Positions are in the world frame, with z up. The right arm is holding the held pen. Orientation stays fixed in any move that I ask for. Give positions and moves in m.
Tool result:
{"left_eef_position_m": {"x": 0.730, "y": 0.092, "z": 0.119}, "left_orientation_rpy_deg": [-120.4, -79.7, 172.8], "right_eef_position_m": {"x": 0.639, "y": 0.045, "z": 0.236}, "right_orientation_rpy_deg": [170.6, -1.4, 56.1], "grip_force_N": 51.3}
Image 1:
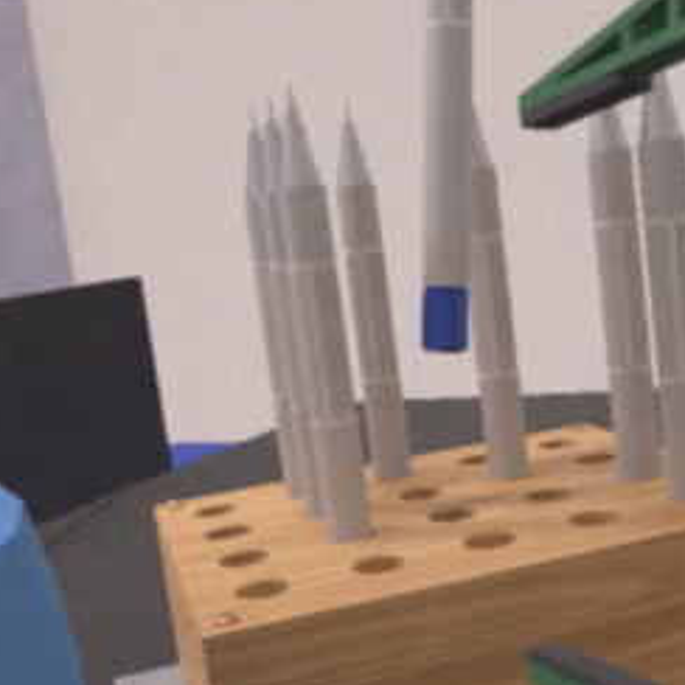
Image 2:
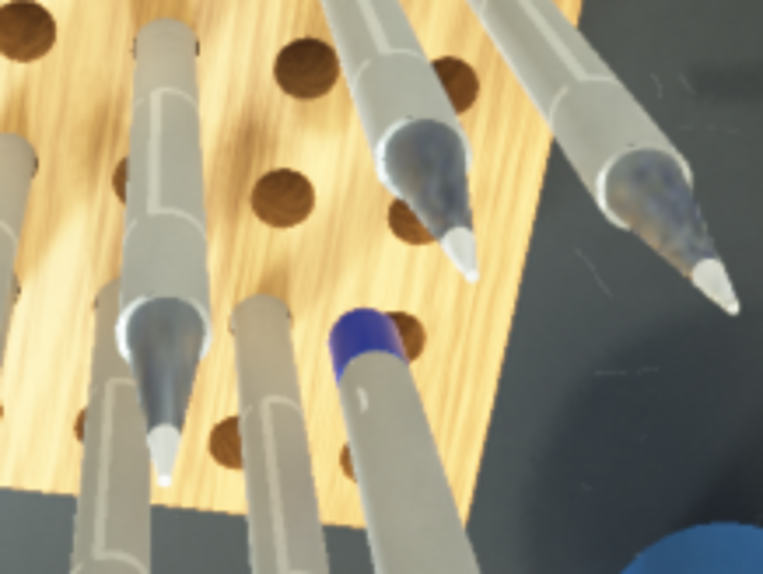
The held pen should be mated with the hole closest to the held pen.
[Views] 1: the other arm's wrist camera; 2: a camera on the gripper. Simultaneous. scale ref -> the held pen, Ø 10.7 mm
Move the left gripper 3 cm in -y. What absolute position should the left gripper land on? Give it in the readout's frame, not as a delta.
{"x": 0.730, "y": 0.062, "z": 0.119}
